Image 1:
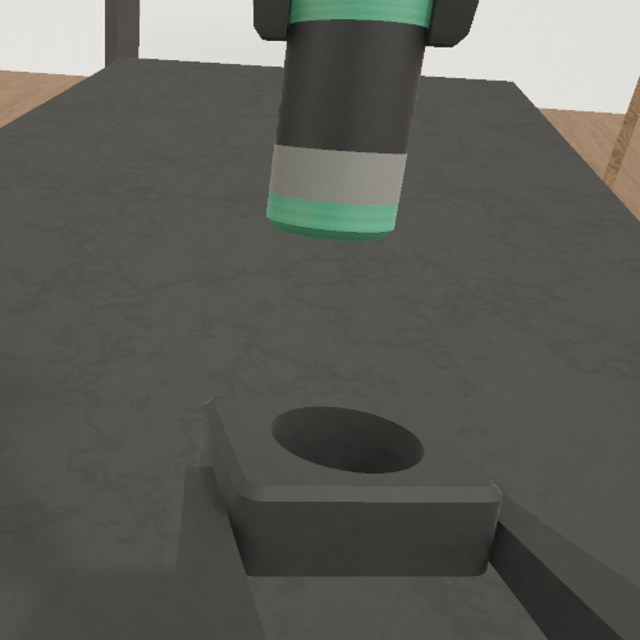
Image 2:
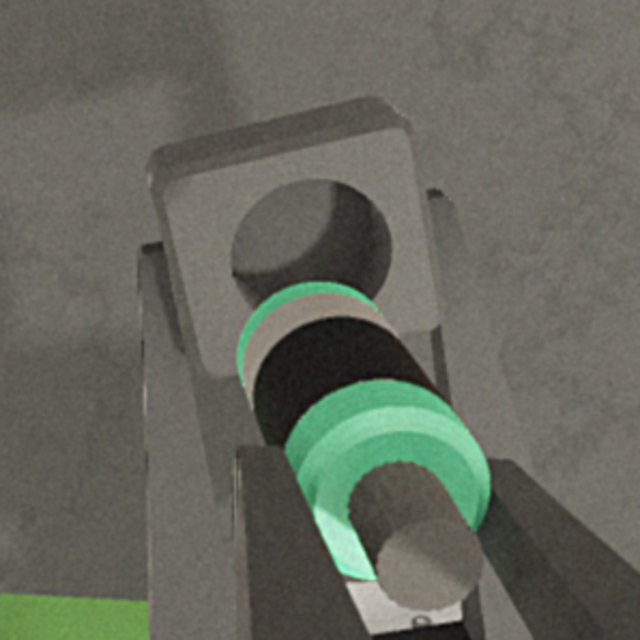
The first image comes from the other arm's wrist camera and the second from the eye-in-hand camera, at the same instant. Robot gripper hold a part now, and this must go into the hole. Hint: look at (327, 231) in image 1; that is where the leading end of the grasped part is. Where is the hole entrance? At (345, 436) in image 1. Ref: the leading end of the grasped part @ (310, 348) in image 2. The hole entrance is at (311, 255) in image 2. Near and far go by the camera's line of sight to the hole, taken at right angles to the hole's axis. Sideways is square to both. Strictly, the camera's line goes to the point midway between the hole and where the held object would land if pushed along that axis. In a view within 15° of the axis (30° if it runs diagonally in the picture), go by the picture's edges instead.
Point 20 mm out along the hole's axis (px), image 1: (358, 341)
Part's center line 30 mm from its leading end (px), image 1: (352, 60)
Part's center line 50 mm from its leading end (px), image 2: (412, 534)
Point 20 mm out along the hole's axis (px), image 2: (335, 297)
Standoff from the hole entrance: 40.6 mm
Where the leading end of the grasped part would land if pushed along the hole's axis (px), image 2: (266, 254)
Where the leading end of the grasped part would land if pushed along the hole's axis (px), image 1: (303, 431)

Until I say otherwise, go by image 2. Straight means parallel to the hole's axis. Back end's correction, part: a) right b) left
b

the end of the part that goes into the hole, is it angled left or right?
left

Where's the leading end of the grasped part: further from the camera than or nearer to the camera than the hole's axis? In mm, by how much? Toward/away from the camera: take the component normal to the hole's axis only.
Nearer, 4.0 mm

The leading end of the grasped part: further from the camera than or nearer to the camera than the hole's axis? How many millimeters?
Nearer, 4.0 mm

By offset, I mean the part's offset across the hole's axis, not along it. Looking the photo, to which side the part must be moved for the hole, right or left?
Right

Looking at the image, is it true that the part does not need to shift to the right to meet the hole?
No
